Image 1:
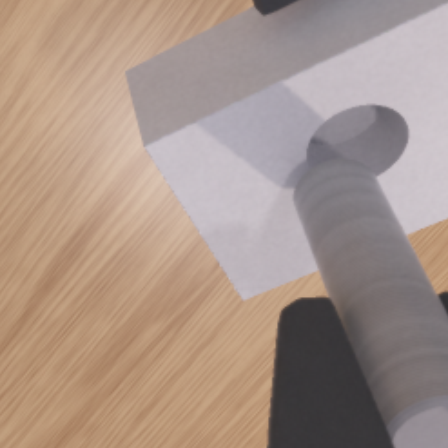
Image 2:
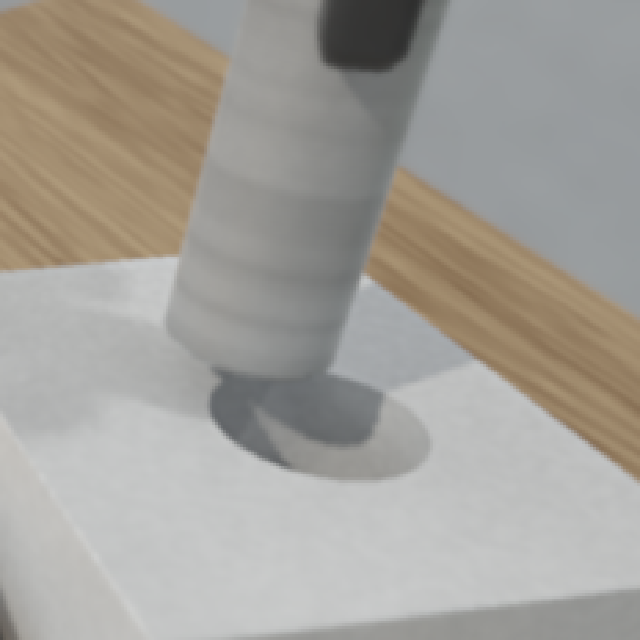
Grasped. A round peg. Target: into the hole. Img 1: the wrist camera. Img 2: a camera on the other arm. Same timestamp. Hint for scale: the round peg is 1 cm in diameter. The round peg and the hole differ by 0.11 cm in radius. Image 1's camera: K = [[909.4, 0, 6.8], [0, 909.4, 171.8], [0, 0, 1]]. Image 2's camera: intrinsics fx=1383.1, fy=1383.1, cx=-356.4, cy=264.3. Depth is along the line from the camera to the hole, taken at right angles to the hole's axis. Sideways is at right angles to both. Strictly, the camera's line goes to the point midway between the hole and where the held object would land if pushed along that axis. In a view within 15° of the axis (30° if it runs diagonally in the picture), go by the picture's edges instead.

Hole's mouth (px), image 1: (357, 145)
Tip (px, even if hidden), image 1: (333, 190)
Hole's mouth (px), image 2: (316, 421)
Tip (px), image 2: (245, 345)
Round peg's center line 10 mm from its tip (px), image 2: (288, 196)
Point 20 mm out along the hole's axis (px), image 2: (389, 107)
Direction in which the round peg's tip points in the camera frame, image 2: [-0.07, 0.90, 0.42]
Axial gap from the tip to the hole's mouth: 2.8 mm
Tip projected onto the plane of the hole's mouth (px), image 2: (237, 384)
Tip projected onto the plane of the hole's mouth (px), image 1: (326, 175)
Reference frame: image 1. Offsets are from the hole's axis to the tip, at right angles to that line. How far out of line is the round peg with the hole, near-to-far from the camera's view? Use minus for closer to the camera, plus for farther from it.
+2.4 mm
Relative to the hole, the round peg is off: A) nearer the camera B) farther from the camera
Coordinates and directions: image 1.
B
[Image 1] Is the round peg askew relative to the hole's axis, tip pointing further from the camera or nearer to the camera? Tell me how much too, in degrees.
5.9° further
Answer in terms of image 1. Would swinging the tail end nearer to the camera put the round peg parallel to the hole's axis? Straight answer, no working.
No
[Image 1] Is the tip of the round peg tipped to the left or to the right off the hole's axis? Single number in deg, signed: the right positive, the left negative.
1.0
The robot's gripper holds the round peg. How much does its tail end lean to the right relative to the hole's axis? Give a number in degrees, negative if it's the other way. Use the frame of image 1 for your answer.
-1.0
